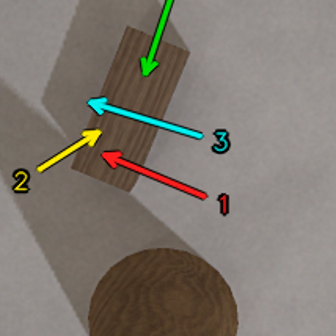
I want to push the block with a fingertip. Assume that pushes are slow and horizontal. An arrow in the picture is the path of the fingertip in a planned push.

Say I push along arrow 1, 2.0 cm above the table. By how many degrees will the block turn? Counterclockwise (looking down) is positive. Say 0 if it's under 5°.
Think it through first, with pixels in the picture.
The push goes from (204, 196) to (105, 155).
In the picture, it goes mostly left.
The center of mass is at (132, 108).
The push's line passes below the center of mass.
Pushing left, below the center of mass, turns it clockwise.
Answer: -29
